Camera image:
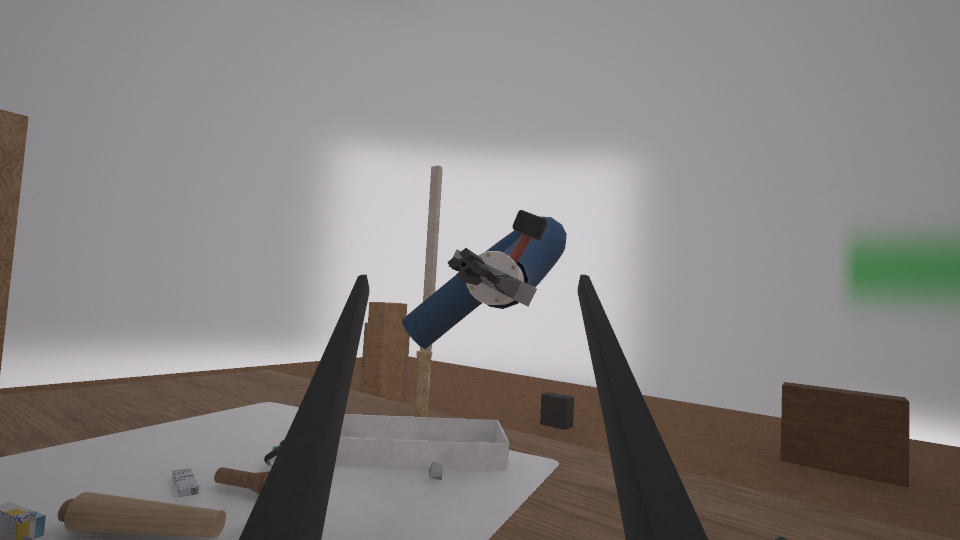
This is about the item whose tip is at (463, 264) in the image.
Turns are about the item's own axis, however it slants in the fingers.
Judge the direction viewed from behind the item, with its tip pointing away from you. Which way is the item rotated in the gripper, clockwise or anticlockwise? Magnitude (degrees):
26° anticlockwise
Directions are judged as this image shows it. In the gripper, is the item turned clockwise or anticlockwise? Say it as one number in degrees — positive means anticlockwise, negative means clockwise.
-26
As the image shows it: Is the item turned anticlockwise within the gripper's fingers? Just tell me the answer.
no
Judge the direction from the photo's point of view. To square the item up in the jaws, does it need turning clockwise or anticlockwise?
anticlockwise
